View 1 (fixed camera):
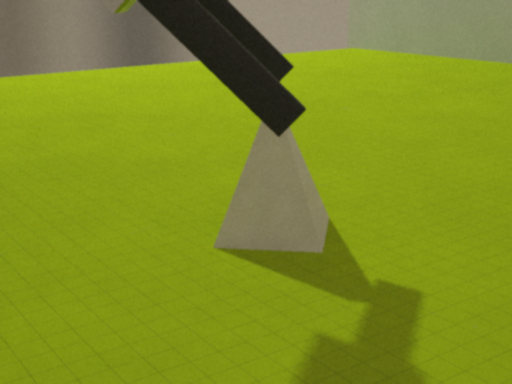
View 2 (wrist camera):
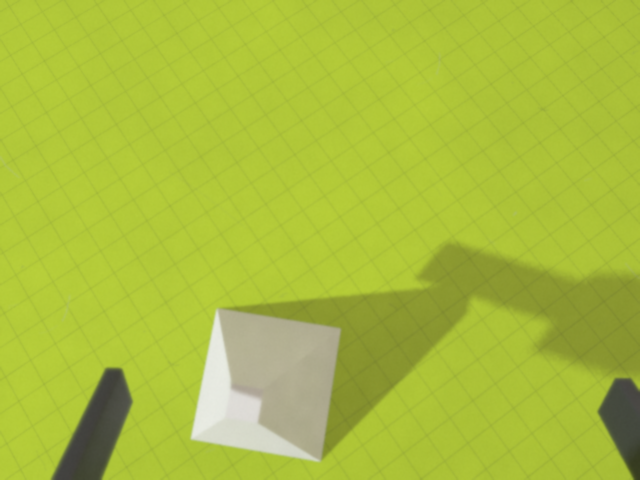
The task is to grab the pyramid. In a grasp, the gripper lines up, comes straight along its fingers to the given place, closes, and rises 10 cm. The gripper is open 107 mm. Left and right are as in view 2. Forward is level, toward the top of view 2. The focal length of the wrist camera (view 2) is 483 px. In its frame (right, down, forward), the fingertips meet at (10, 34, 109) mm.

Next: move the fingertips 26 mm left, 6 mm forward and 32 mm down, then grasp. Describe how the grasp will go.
It's held firmly, and lifts cleanly.

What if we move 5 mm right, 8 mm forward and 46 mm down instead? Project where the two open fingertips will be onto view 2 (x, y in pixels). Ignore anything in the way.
(203, 344) and (537, 350)

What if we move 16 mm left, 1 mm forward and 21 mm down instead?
(98, 371) and (498, 379)
